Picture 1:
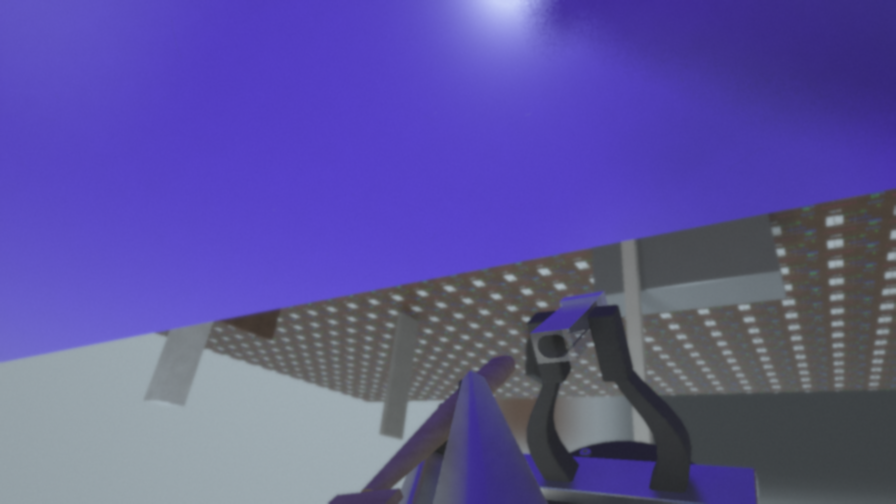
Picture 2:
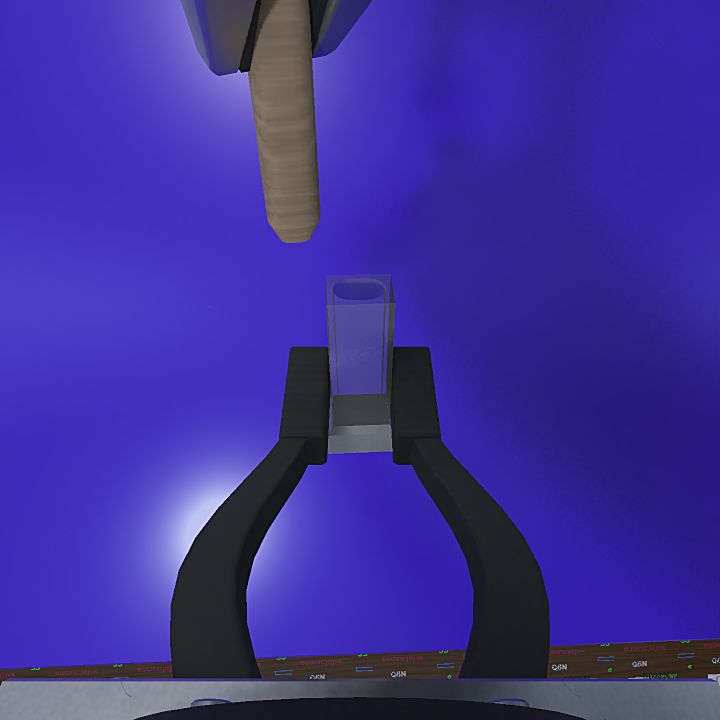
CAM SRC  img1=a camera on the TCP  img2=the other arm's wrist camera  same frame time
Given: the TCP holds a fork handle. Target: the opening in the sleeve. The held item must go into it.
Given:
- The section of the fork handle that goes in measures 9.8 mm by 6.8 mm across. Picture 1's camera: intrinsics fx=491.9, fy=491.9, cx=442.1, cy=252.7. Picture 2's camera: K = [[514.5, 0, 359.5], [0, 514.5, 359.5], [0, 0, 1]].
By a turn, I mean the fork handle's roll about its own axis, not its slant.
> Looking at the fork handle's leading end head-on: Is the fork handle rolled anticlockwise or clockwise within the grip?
Anticlockwise

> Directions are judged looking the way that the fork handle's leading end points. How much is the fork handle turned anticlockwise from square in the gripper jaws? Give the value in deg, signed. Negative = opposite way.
-28
